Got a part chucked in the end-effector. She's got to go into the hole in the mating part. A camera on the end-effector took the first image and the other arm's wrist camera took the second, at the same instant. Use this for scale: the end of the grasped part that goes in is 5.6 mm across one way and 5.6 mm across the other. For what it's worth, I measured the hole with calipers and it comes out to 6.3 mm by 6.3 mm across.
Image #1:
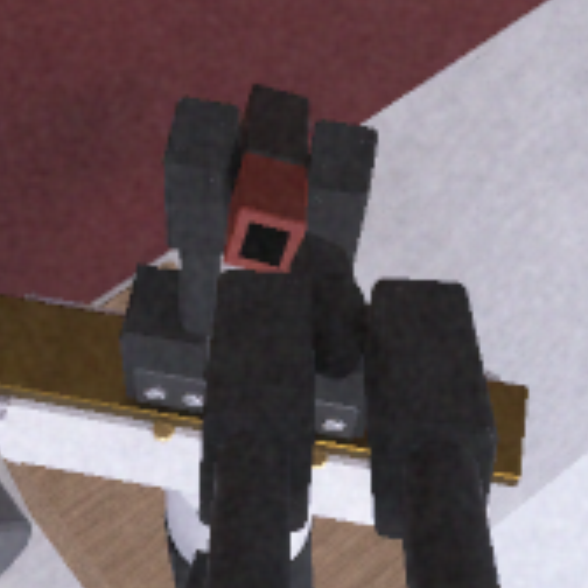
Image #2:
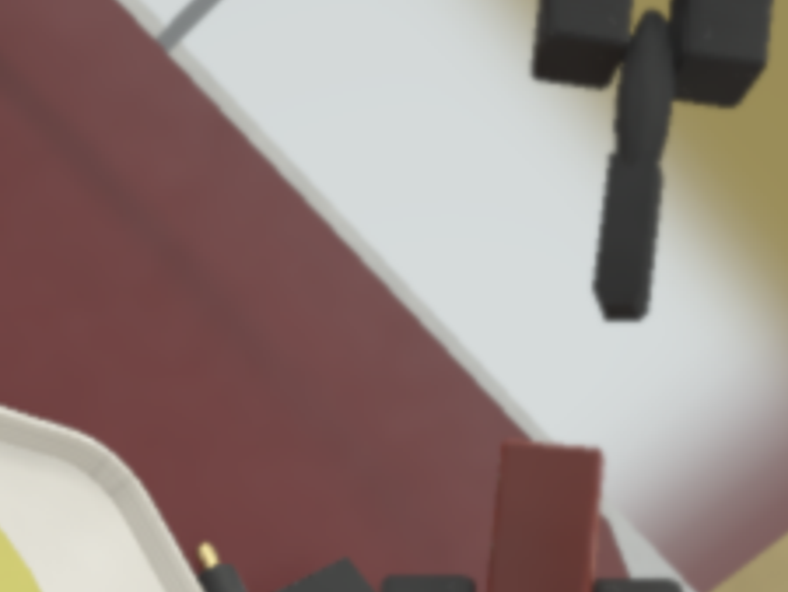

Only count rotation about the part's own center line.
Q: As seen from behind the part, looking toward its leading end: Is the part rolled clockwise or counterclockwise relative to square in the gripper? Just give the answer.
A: clockwise

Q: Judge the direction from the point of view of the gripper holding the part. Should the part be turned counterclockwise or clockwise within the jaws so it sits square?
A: counterclockwise

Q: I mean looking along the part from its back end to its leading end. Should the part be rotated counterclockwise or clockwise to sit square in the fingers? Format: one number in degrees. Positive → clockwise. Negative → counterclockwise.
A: -23

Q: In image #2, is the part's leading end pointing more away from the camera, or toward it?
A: toward
